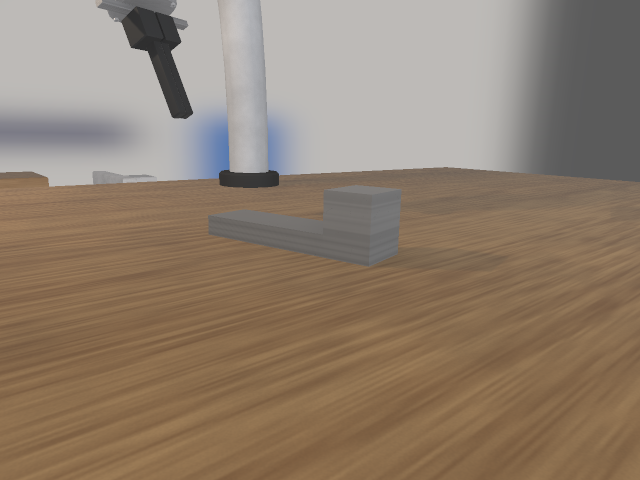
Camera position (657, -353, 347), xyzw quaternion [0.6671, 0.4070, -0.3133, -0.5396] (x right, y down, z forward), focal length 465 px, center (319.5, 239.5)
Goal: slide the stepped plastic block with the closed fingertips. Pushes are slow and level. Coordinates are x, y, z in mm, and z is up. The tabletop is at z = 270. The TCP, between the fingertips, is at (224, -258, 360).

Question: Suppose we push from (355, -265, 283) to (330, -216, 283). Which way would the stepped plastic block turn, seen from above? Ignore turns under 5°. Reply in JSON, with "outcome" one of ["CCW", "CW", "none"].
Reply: {"outcome": "CW"}
